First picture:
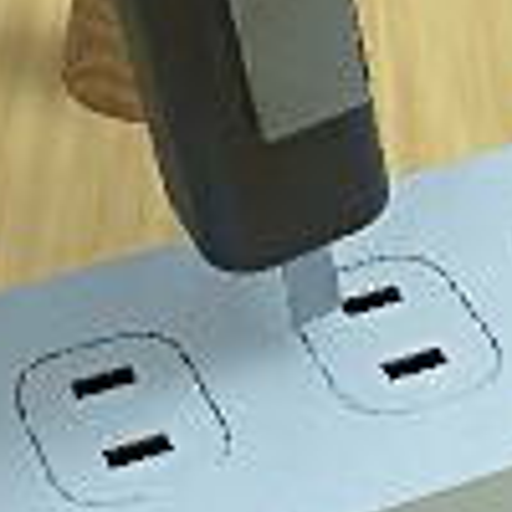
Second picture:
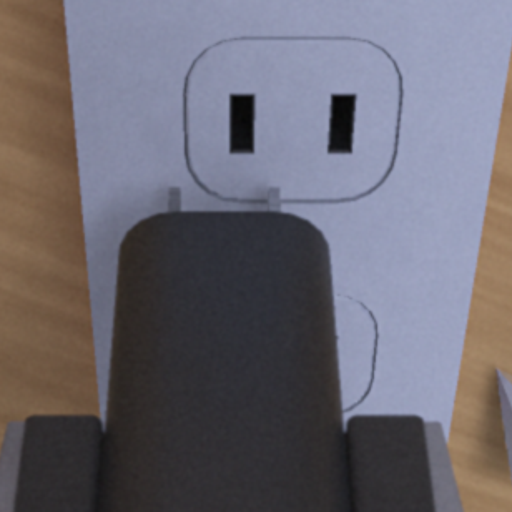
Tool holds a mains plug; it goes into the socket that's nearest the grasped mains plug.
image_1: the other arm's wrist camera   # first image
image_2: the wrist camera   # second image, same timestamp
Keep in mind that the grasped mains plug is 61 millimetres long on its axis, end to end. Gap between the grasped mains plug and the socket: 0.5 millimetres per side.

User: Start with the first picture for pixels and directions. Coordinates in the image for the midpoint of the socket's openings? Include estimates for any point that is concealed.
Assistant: (392, 331)
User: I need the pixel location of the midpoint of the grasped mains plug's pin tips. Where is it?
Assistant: (299, 284)
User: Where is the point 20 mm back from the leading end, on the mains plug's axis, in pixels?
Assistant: (271, 168)
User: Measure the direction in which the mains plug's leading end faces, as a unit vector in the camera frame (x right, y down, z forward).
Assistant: [0.18, 0.81, 0.56]
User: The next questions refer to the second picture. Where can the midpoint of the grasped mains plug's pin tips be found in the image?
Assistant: (224, 204)
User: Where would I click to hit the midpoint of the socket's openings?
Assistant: (291, 124)
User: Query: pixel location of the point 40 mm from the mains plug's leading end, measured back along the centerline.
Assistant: (224, 436)
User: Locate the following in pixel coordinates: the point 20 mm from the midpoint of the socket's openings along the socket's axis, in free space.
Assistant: (298, 202)
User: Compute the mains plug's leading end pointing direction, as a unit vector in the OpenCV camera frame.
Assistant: [0.00, -0.80, 0.61]
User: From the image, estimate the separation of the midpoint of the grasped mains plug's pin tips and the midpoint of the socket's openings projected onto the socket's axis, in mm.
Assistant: 4.1 mm
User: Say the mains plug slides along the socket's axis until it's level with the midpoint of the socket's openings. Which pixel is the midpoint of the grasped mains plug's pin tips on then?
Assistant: (224, 189)
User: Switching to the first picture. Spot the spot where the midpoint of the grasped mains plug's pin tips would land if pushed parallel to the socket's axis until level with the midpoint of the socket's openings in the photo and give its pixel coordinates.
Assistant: (299, 309)
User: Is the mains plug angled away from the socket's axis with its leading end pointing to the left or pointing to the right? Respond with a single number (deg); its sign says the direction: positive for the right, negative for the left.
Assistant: 9
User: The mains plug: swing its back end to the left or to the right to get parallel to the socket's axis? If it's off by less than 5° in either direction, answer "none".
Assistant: Right
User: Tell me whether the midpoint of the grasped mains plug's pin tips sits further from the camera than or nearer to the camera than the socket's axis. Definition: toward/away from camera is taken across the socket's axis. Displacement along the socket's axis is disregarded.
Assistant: Further
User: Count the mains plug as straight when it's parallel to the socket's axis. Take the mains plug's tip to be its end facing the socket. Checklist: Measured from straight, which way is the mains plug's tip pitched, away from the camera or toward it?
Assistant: The tip is pitched 4° away from the camera.
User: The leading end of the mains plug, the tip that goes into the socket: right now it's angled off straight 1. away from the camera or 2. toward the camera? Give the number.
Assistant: 1
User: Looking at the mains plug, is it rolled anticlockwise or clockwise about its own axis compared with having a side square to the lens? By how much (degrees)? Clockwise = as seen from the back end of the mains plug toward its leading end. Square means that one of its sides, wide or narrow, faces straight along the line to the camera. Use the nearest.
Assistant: Anticlockwise, 14°
